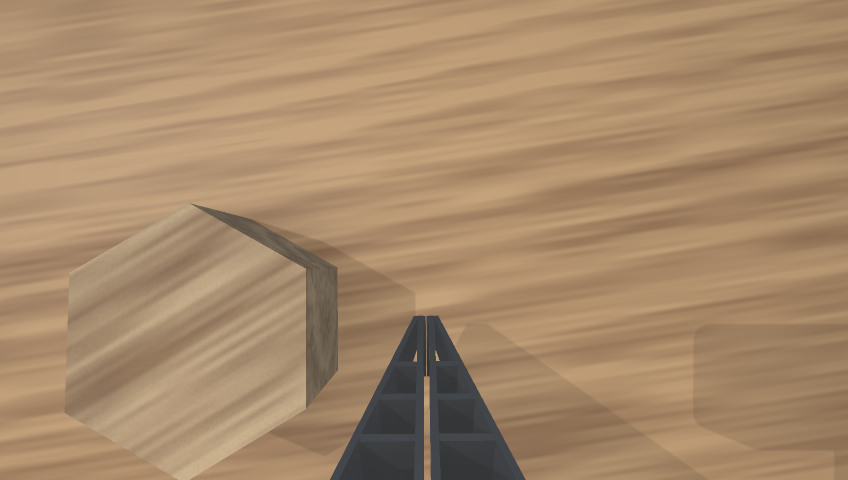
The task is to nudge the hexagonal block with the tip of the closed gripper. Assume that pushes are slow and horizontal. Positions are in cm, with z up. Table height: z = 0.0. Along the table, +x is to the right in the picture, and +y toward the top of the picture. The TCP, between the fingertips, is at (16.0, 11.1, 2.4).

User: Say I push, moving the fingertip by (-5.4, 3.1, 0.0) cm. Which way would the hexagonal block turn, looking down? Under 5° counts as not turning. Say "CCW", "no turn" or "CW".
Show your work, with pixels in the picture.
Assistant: The push goes from (426, 329) to (266, 236).
In the picture, it goes mostly left.
The center of mass is at (223, 328). Projected to the push's height, it's at (219, 329).
The push's line passes above the center of mass.
Pushing left, above the center of mass, turns it counterclockwise.
Answer: CCW
